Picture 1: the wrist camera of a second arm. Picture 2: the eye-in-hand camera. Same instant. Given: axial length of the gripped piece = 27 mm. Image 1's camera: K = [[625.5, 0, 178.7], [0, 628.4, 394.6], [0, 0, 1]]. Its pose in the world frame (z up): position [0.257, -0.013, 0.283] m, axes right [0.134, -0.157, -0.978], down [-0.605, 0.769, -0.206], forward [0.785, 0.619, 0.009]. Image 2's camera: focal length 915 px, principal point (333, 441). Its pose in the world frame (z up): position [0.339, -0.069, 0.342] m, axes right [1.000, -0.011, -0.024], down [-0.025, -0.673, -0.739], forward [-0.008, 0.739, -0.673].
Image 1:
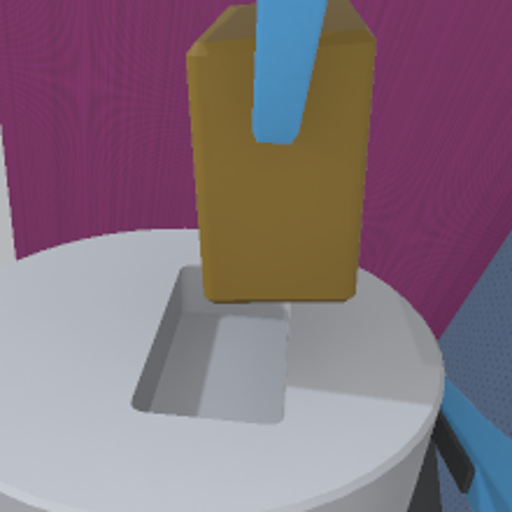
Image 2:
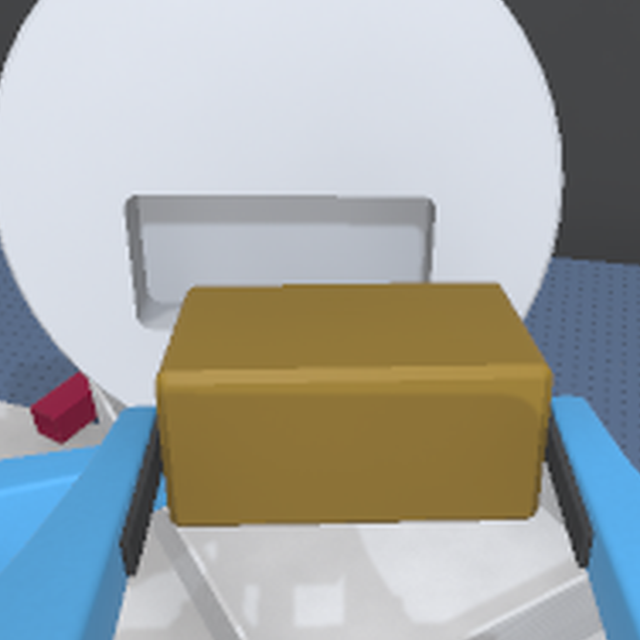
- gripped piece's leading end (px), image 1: (281, 241)
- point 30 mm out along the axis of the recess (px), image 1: (232, 96)
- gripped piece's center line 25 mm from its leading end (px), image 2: (354, 444)
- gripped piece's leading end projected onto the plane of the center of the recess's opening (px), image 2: (343, 314)
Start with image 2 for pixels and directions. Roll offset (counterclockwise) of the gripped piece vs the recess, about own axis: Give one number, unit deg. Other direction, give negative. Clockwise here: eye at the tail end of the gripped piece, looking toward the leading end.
1
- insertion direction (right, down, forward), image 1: [0.01, 0.79, 0.61]
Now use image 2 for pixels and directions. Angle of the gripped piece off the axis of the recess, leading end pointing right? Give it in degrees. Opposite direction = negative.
-1
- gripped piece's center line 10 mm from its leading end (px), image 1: (282, 167)
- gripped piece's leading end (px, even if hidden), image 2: (344, 349)
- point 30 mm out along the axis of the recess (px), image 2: (269, 378)
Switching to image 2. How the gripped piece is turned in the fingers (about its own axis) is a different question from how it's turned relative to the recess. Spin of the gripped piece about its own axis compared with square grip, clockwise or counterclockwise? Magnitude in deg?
clockwise, 1°
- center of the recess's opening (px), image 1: (223, 330)
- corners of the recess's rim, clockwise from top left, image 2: (122, 194), (436, 196), (427, 330), (138, 329)
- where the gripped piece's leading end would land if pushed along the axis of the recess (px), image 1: (275, 305)
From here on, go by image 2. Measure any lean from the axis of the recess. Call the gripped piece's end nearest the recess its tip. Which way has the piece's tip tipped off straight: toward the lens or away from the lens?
Away from the lens, by 5°.
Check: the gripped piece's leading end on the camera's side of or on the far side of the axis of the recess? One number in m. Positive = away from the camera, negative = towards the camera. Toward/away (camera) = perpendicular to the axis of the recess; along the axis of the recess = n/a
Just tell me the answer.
0.007
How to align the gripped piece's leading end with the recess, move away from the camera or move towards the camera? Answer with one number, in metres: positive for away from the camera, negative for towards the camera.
-0.007
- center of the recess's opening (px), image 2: (281, 265)
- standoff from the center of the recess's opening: 0.010 m
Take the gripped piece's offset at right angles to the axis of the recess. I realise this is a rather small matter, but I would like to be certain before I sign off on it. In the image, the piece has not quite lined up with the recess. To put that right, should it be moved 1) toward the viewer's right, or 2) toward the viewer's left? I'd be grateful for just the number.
2
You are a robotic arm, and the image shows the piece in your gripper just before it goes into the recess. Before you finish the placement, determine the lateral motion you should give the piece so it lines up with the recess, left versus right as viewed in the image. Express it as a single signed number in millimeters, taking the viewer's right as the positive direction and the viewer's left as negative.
-8 mm
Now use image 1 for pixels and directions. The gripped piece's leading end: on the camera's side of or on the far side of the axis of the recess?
far side
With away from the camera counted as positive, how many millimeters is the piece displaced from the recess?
8 mm
